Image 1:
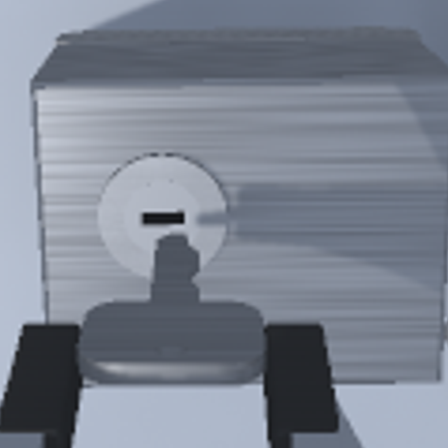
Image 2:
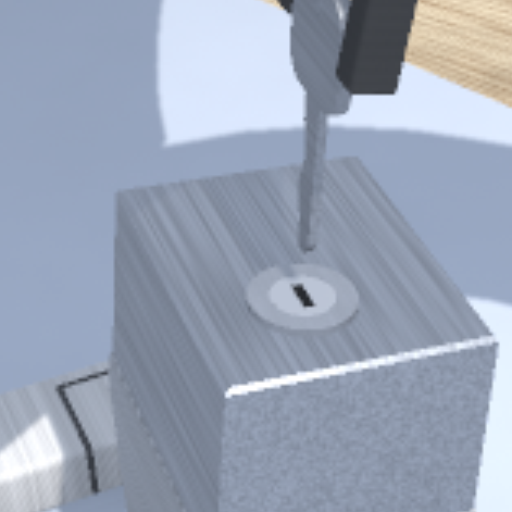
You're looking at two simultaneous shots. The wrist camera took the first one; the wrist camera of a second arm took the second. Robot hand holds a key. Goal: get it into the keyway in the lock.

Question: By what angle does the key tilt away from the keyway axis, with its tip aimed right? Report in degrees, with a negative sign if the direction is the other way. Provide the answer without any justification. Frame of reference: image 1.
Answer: 0
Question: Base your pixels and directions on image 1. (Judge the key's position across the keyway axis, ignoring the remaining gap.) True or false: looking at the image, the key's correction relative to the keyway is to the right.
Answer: False
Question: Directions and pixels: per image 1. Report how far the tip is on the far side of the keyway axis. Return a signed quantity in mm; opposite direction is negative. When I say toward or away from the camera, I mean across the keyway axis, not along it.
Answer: 0.7
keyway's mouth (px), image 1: (162, 218)
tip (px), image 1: (179, 239)
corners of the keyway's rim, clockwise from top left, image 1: (140, 212), (184, 211), (184, 224), (140, 225)
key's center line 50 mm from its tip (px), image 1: (171, 354)
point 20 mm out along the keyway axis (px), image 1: (158, 254)
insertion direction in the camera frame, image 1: [0.00, -0.35, 0.94]
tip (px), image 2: (305, 248)
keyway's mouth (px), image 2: (302, 295)
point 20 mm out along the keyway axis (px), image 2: (309, 208)
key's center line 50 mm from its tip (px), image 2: (324, 14)
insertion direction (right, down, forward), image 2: [-0.09, 0.87, 0.48]
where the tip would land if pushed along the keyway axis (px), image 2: (302, 286)
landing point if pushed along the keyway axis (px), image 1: (179, 223)
